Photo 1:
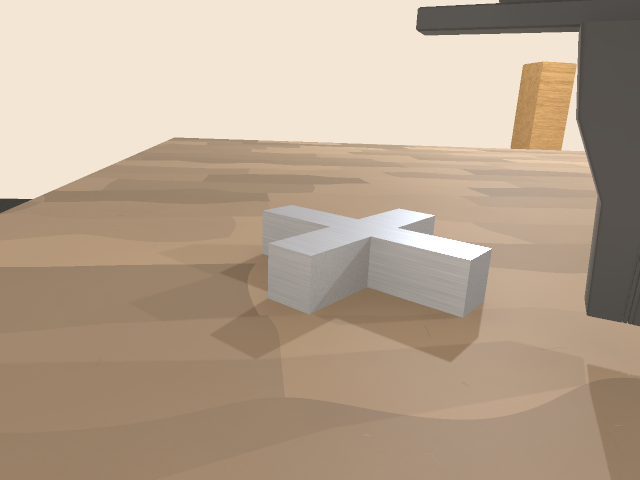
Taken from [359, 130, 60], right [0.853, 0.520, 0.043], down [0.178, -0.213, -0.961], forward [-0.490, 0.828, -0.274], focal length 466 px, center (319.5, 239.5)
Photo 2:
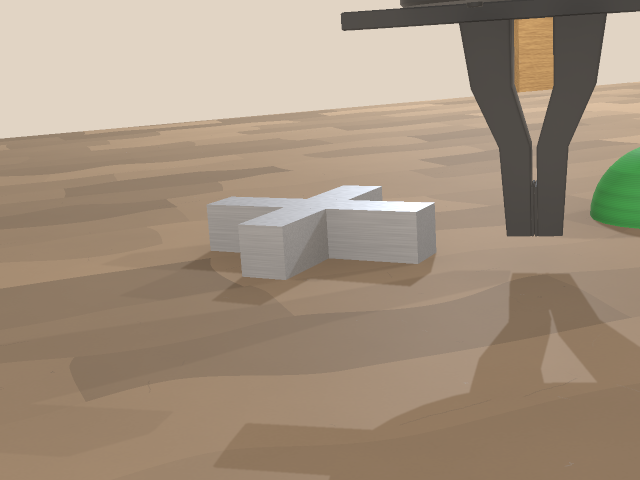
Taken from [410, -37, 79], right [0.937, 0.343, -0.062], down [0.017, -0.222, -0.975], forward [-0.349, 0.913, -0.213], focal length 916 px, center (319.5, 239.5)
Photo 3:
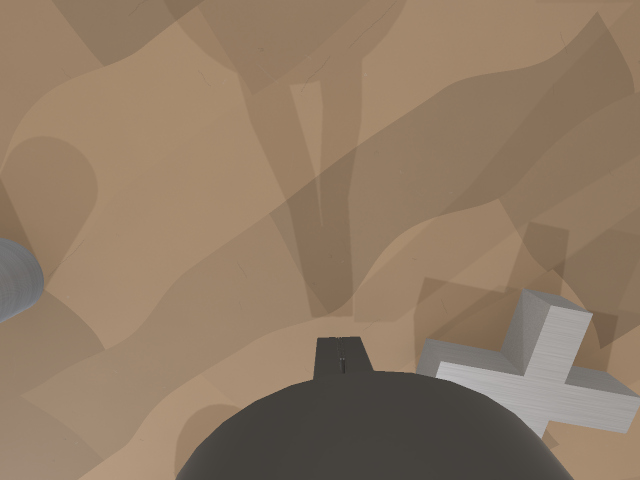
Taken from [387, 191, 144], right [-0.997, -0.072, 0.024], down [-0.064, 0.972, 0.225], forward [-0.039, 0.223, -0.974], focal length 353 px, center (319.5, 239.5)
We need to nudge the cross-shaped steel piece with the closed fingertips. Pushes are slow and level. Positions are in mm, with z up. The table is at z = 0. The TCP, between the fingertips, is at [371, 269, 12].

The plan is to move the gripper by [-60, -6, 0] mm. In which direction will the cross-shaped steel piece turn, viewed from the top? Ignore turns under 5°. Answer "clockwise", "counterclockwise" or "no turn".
clockwise
